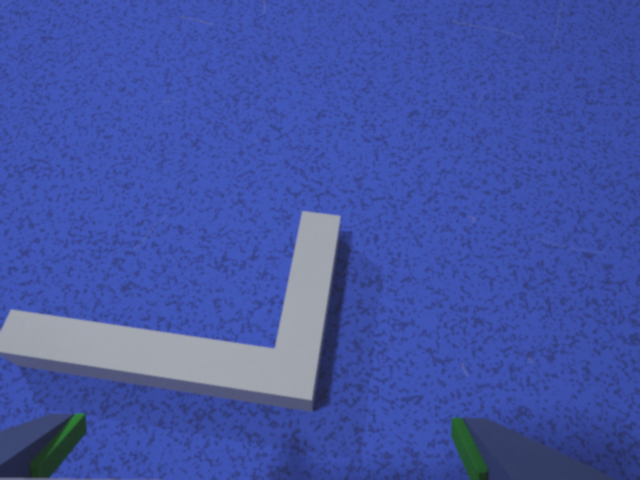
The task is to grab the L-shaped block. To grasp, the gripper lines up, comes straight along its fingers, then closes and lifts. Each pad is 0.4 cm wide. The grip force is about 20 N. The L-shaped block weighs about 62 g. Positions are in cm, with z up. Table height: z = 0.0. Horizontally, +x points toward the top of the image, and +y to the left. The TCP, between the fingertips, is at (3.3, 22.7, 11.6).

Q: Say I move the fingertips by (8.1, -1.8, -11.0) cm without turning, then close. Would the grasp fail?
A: No
